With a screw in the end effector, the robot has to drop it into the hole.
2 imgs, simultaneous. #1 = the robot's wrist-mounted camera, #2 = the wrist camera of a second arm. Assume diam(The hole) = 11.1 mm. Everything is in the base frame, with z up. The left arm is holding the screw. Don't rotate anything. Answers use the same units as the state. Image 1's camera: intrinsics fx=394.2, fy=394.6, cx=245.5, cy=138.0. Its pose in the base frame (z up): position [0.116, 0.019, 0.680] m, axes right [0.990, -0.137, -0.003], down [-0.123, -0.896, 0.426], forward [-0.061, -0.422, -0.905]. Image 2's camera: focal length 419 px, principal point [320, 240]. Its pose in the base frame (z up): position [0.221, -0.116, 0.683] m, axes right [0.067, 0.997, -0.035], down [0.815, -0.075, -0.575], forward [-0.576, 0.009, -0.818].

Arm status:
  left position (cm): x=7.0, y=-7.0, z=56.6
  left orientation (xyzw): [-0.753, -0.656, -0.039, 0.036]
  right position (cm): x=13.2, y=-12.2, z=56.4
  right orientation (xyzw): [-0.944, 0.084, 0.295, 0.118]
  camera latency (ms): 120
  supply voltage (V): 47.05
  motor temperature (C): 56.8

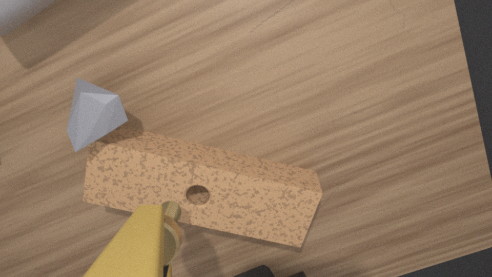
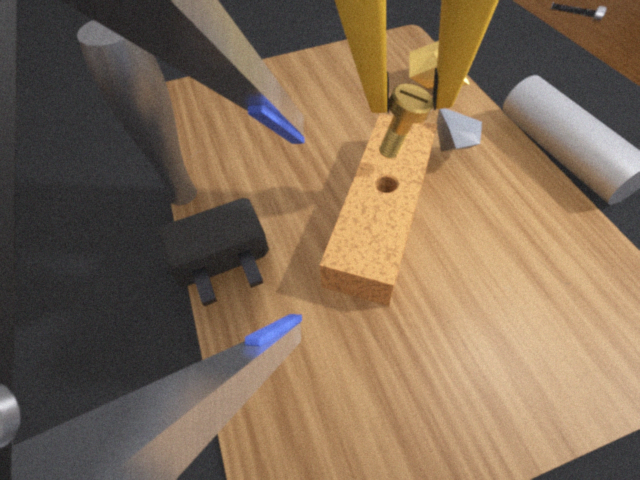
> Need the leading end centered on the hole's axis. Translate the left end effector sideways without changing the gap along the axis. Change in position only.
x=1.0, y=-0.2, z=0.0
